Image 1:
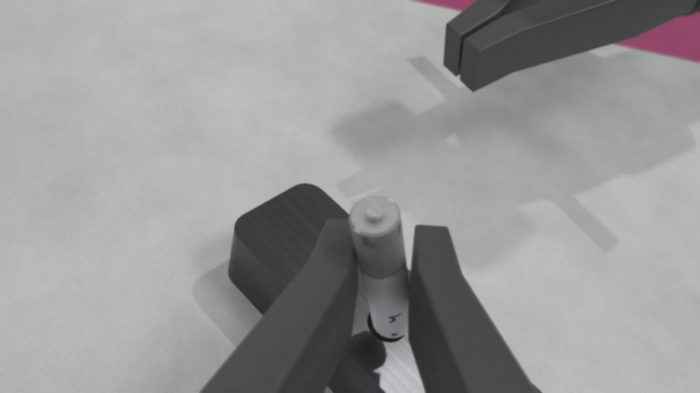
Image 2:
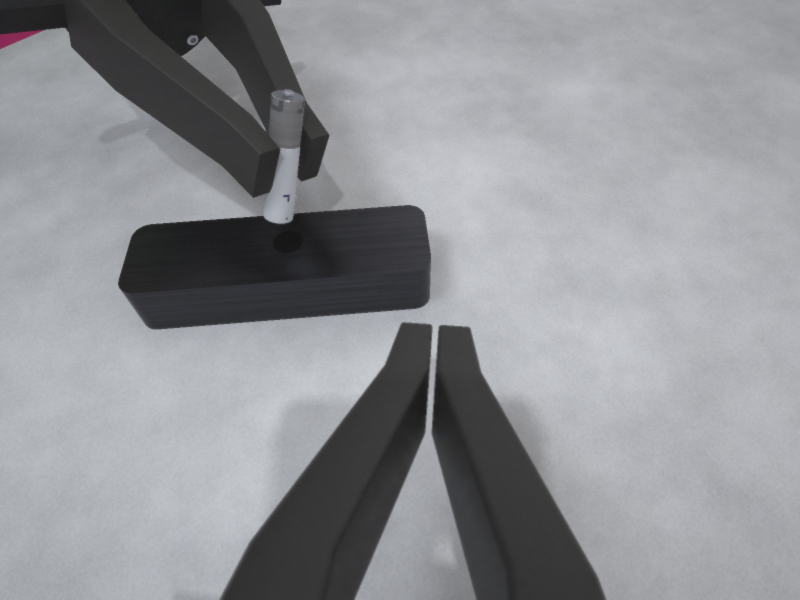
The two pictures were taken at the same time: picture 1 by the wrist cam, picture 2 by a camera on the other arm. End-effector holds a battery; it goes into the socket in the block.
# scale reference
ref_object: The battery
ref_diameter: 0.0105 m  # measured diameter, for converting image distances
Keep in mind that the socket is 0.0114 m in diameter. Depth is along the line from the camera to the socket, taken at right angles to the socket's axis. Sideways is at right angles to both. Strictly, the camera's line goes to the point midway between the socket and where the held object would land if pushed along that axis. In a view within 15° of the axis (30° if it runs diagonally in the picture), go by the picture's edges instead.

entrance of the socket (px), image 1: (387, 323)
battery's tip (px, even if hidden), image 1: (393, 320)
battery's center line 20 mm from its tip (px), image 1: (385, 278)
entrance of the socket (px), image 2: (288, 241)
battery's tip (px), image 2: (278, 217)
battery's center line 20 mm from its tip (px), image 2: (282, 165)
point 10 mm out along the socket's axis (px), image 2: (282, 222)
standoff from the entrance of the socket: 9 mm
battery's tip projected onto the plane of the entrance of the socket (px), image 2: (283, 234)
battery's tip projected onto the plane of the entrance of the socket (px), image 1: (383, 336)
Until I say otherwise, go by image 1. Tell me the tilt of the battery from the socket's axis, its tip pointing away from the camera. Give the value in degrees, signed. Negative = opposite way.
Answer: 12
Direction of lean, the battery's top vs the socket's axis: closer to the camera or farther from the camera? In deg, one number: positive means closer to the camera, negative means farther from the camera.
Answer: 12
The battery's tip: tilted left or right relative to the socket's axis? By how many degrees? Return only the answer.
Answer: 18° right
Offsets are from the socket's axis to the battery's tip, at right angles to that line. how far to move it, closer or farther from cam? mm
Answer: farther, 4 mm
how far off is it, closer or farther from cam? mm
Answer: closer, 4 mm
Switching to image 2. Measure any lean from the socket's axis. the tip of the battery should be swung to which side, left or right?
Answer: right
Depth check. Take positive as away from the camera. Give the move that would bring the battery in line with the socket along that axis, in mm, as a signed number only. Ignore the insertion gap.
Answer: -4
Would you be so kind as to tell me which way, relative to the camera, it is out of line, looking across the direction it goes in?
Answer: Away from the camera
